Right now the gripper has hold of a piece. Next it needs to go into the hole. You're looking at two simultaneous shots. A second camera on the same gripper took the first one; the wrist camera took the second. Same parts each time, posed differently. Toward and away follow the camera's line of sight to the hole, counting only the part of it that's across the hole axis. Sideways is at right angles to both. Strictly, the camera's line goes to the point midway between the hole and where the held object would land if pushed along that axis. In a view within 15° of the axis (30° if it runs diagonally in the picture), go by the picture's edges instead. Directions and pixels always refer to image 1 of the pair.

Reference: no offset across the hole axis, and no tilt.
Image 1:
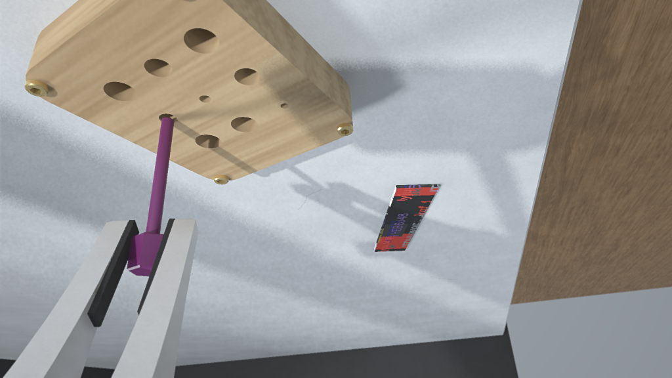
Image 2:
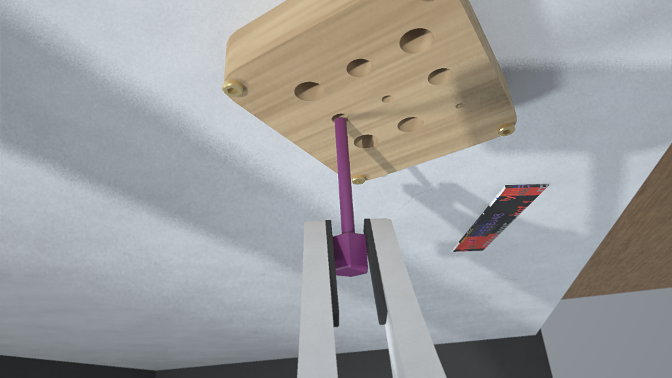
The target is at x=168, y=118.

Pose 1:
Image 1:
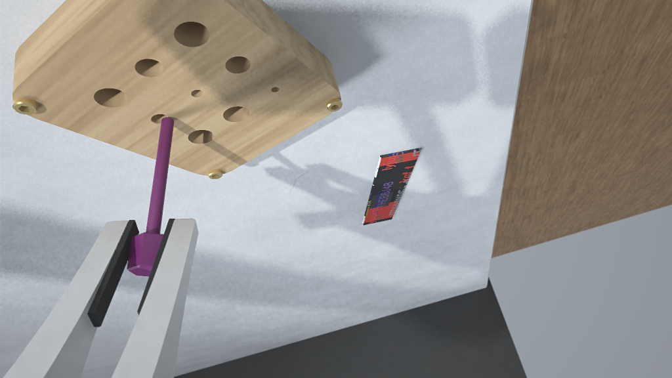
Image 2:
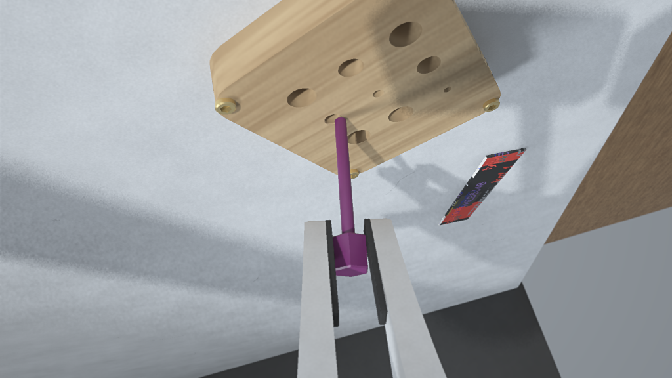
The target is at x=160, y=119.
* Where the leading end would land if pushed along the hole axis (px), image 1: x=168, y=118

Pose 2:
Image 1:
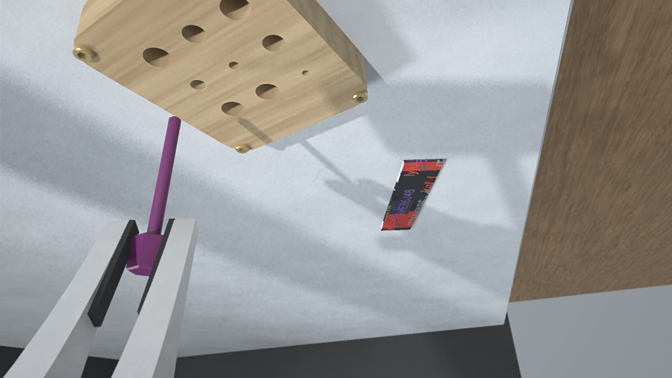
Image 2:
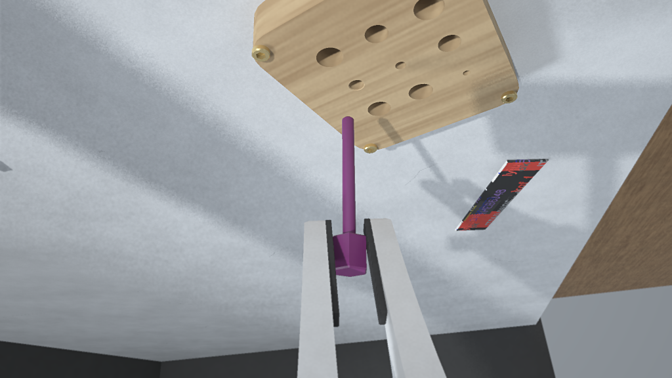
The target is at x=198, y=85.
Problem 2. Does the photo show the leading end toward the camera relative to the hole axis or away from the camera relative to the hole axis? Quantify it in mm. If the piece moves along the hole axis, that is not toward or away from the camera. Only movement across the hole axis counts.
Toward, 5 mm
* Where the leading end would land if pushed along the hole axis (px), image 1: x=180, y=74
